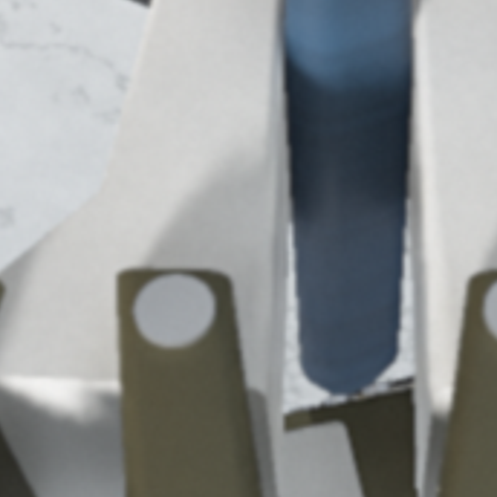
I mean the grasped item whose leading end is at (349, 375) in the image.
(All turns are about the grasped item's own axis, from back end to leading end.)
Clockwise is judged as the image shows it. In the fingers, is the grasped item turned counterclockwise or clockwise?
Counterclockwise

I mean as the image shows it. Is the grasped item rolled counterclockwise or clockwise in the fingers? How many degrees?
Counterclockwise, 26°

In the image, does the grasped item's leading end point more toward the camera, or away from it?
Away
